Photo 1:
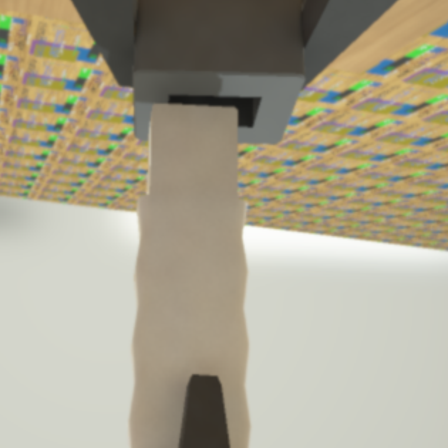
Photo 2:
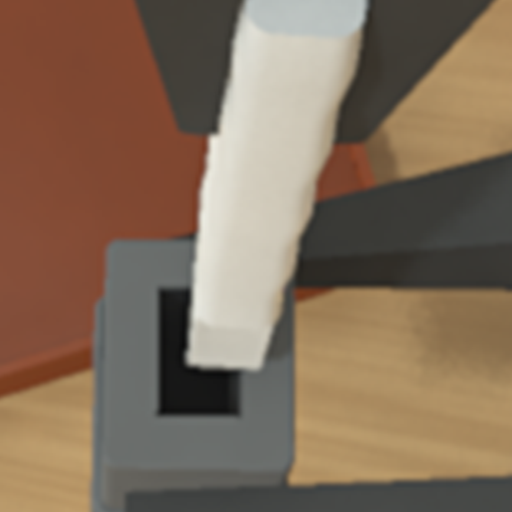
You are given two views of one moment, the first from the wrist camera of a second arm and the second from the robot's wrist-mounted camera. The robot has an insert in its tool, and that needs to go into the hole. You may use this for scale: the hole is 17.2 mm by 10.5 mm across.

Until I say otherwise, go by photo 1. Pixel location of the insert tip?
(191, 118)

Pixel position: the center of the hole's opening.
(212, 111)

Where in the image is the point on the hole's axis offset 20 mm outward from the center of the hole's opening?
(210, 206)

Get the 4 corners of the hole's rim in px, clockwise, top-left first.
(168, 94), (262, 96), (253, 127), (166, 125)

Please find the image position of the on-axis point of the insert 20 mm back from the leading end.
(190, 216)

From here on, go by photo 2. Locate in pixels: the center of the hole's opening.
(199, 351)

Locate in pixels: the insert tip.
(227, 310)

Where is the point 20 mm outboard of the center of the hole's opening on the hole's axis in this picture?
(211, 286)

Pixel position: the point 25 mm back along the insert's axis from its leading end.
(246, 221)

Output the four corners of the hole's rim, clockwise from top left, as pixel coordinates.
(158, 286), (241, 287), (241, 417), (156, 416)

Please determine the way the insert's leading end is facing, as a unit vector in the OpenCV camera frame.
[0.04, 0.20, 0.98]

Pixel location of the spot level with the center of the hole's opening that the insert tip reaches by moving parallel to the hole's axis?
(225, 321)

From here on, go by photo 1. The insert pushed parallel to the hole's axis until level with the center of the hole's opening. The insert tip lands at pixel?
(192, 101)

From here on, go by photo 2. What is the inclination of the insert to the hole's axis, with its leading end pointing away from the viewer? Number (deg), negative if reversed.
1

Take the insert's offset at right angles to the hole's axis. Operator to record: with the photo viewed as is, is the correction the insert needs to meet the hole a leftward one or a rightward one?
Leftward

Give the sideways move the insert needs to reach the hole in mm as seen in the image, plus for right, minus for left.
-2 mm

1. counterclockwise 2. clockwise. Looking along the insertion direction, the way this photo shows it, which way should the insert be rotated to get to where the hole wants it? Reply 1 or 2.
1

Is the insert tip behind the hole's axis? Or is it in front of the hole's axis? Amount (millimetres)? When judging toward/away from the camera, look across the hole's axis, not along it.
5 mm behind

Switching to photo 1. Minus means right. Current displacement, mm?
4 mm

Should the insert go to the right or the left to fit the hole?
It should go to the right.
